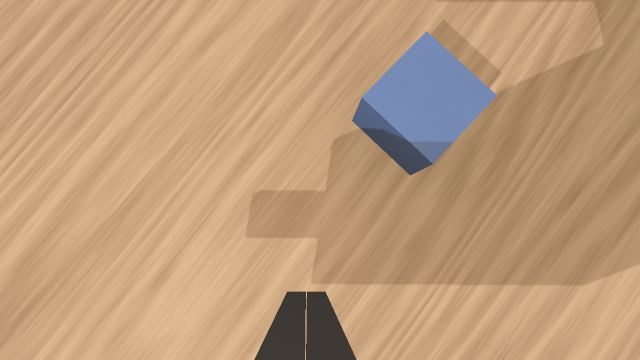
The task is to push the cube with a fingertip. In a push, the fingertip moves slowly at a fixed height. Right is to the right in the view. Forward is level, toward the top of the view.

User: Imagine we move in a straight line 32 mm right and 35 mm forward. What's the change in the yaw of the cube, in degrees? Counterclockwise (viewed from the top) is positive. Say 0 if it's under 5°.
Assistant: 20

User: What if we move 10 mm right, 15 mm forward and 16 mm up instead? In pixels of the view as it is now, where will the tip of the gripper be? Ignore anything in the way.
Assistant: (357, 239)
